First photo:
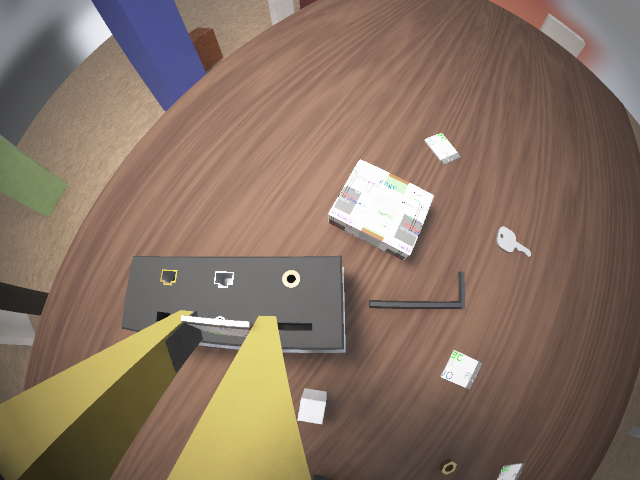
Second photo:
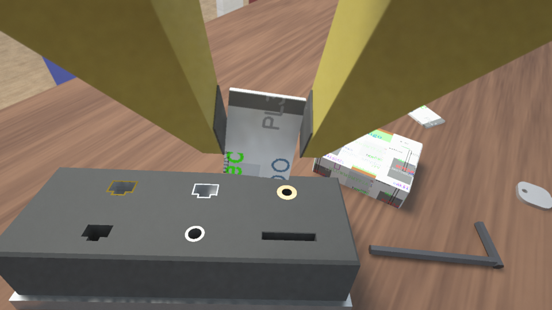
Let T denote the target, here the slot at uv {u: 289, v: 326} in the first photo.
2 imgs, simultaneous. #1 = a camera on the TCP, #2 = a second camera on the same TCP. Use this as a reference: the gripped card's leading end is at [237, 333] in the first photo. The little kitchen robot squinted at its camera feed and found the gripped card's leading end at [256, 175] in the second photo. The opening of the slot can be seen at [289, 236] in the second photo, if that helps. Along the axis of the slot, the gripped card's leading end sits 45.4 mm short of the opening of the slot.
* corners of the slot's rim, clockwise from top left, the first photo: [268, 322], [311, 323], [311, 330], [268, 329]
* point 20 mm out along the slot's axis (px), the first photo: [284, 323]
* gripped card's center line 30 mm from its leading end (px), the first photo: [215, 322]
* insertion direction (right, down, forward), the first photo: [0.03, 0.40, 0.92]
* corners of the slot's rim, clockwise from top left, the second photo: [262, 231], [315, 233], [316, 240], [261, 239]
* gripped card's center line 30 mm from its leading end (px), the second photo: [267, 100]
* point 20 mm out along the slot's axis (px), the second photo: [293, 208]
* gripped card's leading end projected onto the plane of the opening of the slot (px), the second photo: [254, 248]
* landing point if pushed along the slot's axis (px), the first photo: [262, 337]
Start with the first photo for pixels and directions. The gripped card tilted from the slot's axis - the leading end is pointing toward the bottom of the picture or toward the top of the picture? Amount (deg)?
down, 4°
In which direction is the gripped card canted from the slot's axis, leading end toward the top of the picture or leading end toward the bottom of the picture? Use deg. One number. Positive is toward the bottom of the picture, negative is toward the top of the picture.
+4
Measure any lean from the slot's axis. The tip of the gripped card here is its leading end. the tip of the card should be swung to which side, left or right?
right
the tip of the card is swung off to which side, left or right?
left
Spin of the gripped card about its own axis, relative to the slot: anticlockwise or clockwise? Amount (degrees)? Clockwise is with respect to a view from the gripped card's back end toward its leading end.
0°
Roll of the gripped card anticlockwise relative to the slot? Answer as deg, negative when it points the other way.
0
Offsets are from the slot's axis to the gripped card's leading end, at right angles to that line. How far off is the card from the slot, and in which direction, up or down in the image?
7.5 mm down
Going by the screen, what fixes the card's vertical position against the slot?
Bring it higher
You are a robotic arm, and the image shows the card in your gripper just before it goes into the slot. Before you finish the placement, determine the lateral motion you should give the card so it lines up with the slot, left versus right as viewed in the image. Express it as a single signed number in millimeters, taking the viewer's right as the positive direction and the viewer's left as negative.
+16.6 mm
